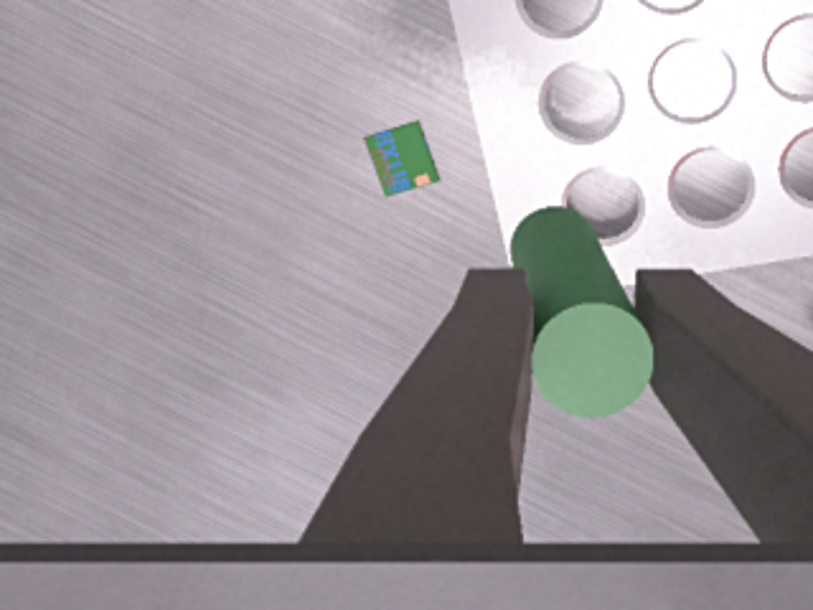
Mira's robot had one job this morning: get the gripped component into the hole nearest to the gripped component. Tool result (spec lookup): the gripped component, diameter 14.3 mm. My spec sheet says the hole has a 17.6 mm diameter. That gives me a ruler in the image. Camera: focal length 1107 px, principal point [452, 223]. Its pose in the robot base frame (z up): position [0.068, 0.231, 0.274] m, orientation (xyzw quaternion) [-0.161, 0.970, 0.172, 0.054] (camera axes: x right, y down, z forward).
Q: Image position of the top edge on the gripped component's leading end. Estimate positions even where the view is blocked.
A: [554, 205]
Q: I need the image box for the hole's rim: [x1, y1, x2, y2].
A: [544, 66, 618, 139]
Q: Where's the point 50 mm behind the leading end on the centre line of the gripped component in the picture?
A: [590, 356]
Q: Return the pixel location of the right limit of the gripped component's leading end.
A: [597, 249]
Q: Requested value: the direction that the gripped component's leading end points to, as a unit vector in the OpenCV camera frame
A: [0.00, -0.23, 0.97]
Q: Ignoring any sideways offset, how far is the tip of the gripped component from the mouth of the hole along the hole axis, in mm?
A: Unclear from nearly end-on: about 65 to 92 mm. A look from the side would settle it.
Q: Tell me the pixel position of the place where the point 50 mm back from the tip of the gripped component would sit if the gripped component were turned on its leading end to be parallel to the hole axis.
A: [523, 388]
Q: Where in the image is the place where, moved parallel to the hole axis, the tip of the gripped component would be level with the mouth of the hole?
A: [581, 122]
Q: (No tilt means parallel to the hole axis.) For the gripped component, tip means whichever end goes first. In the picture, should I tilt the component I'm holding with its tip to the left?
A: No
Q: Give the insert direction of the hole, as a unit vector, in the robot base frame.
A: [0.00, 0.00, -1.00]
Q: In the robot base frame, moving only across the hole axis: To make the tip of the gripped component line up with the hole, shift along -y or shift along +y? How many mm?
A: -y, 4.4 mm
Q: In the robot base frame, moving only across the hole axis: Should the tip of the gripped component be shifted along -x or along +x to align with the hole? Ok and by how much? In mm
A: +x, 1.4 mm
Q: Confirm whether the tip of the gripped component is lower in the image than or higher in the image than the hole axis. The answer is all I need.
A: lower
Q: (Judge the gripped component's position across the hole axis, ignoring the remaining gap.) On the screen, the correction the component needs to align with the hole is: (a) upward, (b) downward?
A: (a) upward
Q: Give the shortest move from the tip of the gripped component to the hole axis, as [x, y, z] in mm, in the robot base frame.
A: [1.4, -4.4, 0.0]
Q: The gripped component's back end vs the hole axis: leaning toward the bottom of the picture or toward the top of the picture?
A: up
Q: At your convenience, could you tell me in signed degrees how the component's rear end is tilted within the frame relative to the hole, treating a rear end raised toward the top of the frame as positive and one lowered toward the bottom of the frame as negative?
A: +5.2°
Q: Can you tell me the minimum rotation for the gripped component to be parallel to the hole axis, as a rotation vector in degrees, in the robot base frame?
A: [-8, 7, 0]
